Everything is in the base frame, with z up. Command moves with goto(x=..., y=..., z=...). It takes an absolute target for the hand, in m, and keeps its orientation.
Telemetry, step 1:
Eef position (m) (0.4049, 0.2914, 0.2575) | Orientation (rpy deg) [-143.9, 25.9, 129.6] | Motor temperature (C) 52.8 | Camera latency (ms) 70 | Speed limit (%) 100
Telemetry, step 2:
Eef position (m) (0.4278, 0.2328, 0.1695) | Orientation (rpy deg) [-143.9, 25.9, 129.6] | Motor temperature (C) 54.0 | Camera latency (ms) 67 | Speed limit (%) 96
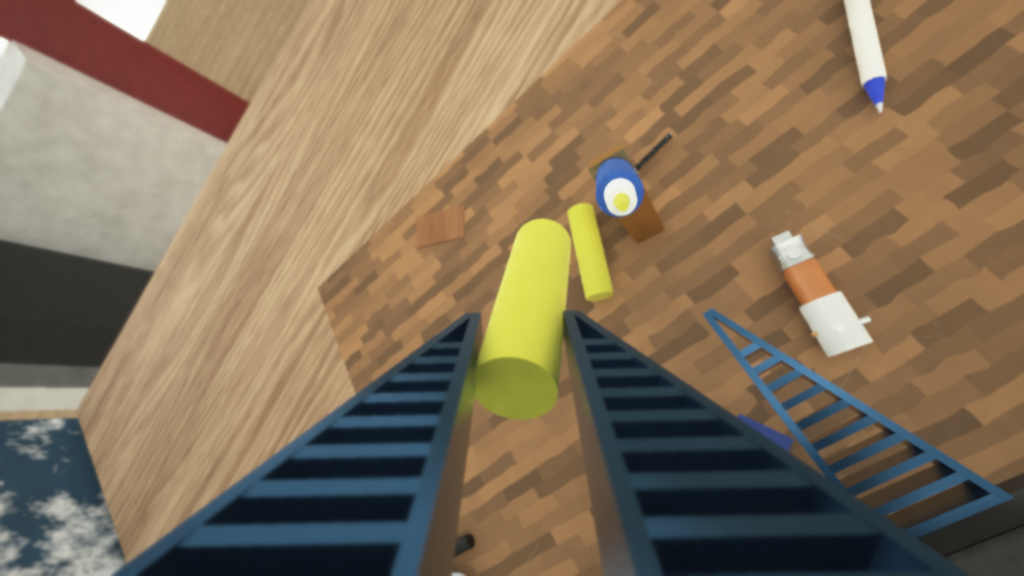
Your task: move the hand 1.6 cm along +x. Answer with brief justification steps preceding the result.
Now at (0.4278, 0.2328, 0.1695)
Move by (0.0160, 0.0000, 0.0000)
x: 0.4278 + 0.0160 = 0.4438
y: 0.2328 + 0.0000 = 0.2328
z: 0.1695 + 0.0000 = 0.1695
Answer: goto(x=0.4438, y=0.2328, z=0.1695)
